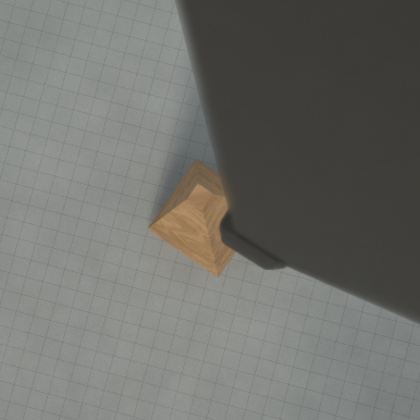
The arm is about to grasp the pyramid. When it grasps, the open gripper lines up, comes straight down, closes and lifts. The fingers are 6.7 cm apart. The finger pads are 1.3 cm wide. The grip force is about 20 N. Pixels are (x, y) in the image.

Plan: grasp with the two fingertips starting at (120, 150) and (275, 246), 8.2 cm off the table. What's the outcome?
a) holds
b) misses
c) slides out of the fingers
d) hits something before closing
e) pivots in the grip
a
